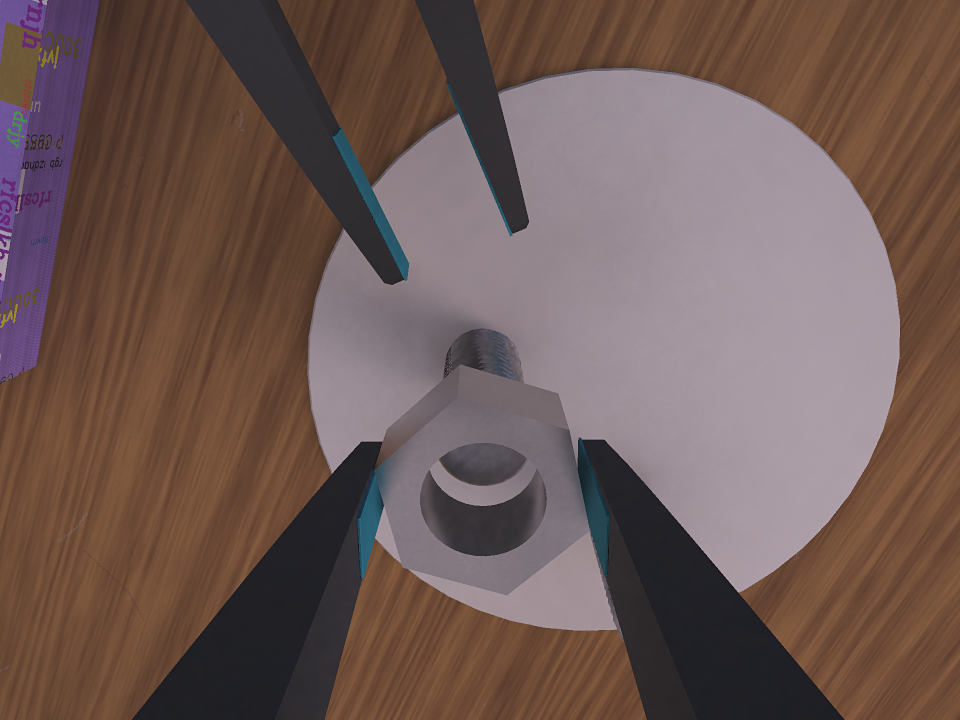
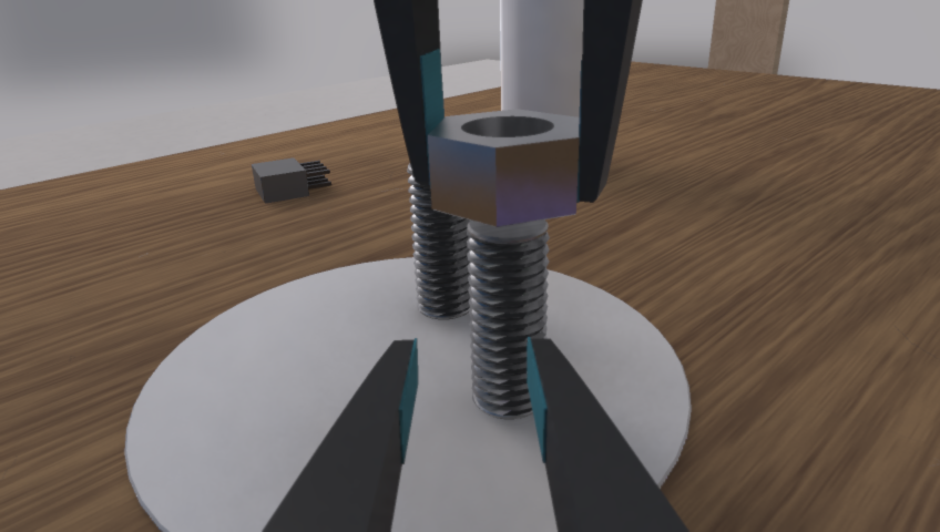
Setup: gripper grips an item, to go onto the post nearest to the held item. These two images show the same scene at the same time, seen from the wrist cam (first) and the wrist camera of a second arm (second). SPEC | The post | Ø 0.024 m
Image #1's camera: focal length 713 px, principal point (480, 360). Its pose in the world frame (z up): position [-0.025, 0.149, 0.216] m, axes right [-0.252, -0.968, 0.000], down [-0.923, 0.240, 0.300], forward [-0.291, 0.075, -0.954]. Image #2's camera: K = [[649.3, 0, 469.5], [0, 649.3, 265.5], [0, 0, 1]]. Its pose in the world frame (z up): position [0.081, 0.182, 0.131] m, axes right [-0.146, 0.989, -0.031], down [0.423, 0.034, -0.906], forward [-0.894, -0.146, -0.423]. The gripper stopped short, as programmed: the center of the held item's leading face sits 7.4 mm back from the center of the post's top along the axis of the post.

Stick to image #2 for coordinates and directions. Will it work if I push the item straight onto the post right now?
Yes. It's lined up and straight, so slide it straight on.
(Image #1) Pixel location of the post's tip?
(483, 442)
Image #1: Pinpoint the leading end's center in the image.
(482, 456)
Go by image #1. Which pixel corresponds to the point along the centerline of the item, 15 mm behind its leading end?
(483, 488)
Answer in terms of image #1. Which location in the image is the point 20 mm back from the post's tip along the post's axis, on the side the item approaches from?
(484, 482)
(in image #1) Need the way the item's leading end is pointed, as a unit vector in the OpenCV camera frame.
[0.00, -0.30, 0.95]
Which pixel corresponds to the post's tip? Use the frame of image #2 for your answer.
(507, 223)
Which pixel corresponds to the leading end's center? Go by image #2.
(507, 198)
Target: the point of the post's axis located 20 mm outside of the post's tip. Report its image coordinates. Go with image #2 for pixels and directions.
(507, 154)
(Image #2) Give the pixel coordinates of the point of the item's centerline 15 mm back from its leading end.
(507, 146)
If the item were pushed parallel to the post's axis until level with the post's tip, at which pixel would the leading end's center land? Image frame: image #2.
(508, 223)
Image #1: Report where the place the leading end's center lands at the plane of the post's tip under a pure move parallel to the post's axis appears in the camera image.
(482, 442)
